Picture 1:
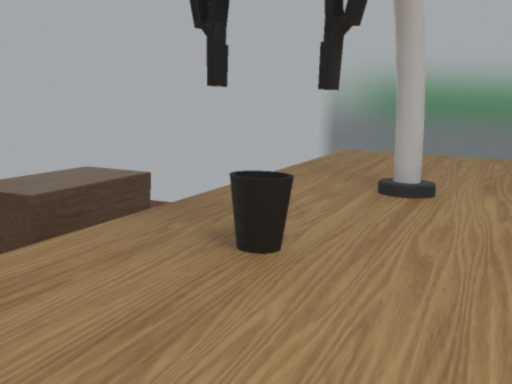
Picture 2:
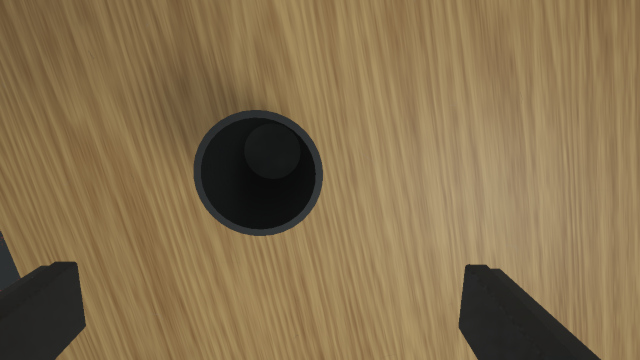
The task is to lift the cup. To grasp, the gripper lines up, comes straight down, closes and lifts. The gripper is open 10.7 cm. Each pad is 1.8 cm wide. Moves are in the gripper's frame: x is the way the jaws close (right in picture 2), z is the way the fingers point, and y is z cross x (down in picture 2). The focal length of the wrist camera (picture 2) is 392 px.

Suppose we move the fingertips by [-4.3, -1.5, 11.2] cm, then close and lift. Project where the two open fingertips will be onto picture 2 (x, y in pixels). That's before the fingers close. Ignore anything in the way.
[116, 162] and [312, 165]

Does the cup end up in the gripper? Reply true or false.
false
